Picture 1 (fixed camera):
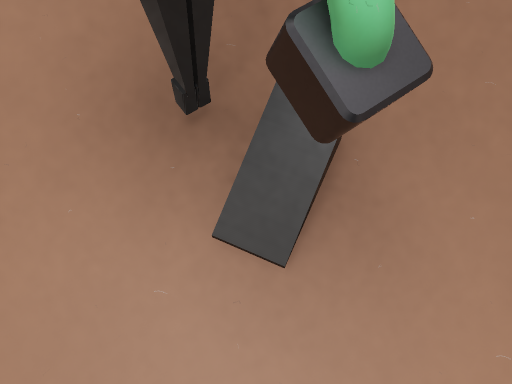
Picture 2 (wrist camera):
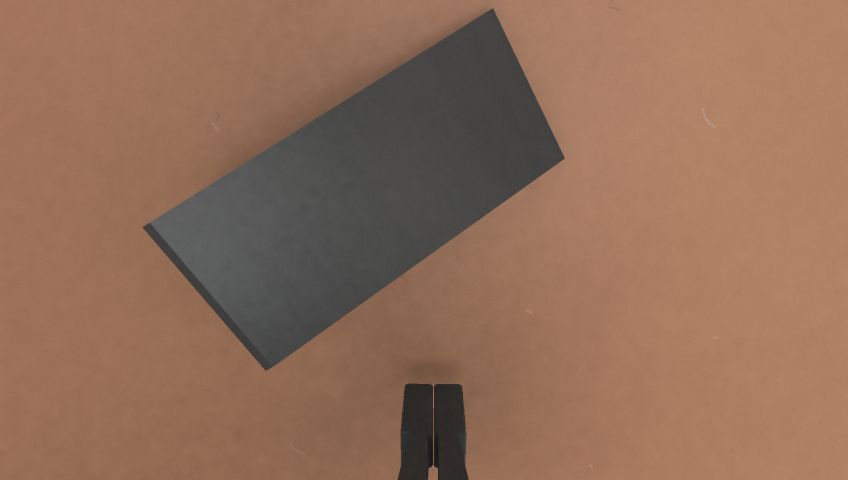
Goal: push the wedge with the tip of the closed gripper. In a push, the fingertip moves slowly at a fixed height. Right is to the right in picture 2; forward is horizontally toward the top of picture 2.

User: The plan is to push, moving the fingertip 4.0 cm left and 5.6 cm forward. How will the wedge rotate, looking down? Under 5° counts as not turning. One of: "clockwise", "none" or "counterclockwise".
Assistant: clockwise

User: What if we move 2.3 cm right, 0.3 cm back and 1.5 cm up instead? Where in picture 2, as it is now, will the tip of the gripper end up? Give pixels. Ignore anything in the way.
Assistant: (520, 449)

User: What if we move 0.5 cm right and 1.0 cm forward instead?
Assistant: (450, 370)
